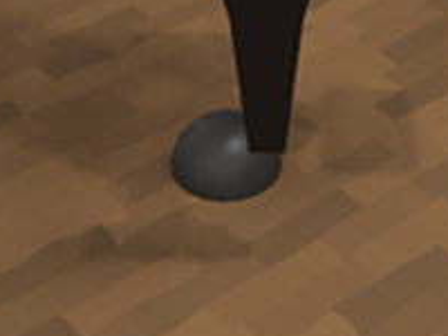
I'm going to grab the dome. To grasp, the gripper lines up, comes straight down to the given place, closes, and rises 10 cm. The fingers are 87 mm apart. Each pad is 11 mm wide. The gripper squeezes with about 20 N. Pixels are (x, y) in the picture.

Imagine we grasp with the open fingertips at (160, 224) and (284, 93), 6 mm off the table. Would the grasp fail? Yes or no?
No
